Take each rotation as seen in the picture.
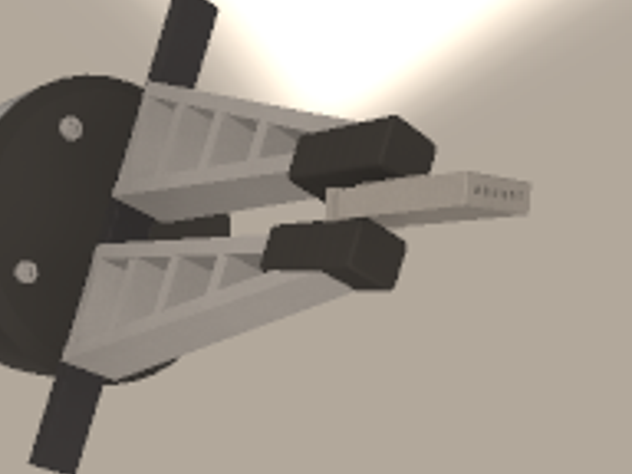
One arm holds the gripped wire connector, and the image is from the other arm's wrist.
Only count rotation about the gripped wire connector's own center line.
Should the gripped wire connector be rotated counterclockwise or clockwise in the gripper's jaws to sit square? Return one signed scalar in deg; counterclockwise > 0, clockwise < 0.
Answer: -19
